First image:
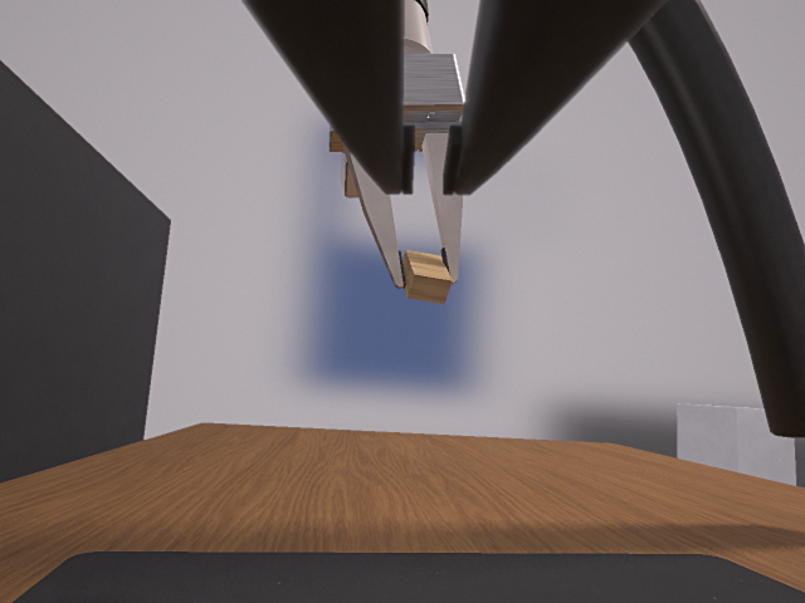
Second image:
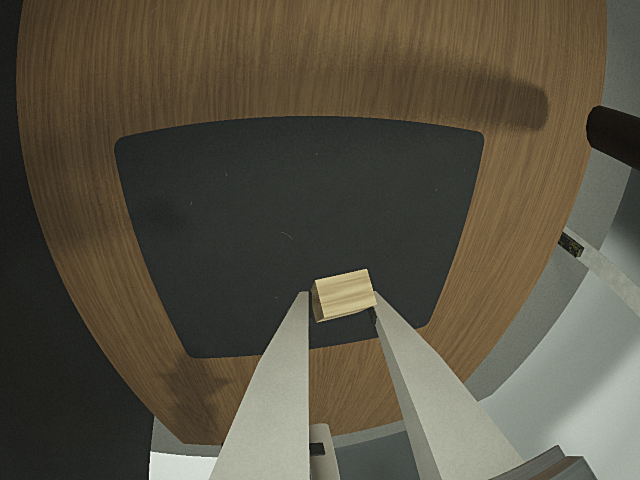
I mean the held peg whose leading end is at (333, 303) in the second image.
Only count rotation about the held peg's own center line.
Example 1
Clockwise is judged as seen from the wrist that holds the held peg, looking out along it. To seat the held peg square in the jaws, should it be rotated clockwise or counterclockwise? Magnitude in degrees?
Clockwise, 13 degrees
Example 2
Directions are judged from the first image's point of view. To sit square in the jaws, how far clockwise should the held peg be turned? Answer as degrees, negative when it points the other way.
-13
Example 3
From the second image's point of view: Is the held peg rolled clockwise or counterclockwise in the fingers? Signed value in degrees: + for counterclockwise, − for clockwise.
+13
